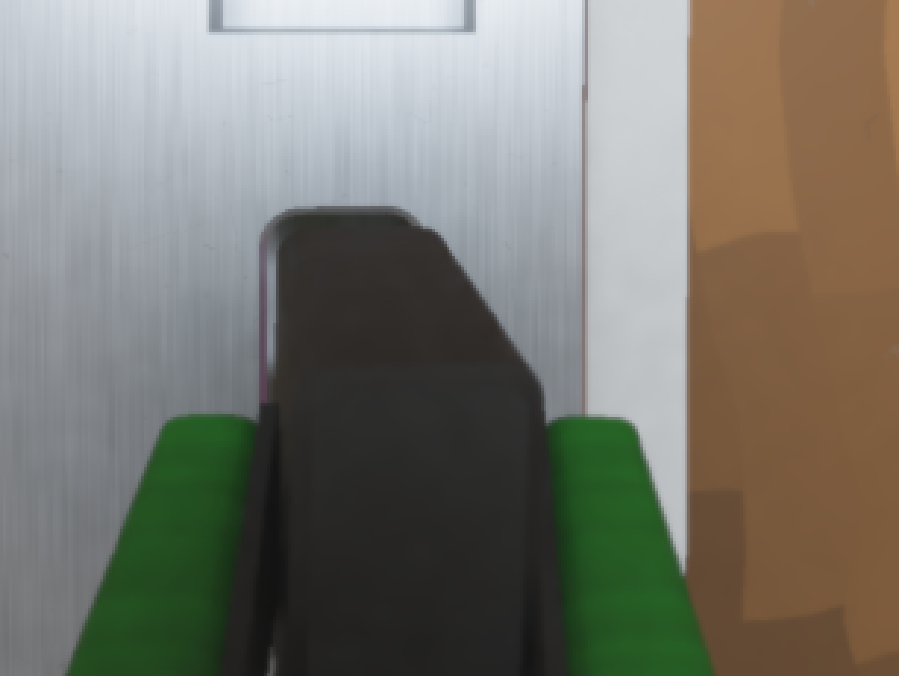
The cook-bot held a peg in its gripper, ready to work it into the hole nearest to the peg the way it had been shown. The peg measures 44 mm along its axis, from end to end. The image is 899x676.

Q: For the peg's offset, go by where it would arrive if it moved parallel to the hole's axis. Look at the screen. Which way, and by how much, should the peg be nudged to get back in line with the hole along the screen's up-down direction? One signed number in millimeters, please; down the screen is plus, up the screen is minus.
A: +8.0 mm

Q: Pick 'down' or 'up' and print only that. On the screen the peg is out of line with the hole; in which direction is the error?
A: up

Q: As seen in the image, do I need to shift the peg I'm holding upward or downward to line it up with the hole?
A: downward

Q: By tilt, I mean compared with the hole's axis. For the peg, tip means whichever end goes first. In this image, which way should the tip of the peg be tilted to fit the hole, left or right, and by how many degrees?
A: Right, 4 degrees

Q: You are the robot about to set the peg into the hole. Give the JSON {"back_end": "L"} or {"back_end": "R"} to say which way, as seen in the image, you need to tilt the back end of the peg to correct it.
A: {"back_end": "L"}

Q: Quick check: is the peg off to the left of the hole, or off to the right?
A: It's off to the right.

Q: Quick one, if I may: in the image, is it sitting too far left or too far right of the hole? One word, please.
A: right

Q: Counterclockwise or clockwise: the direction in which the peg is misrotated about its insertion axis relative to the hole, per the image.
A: clockwise

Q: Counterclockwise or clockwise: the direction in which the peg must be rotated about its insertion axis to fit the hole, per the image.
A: counterclockwise
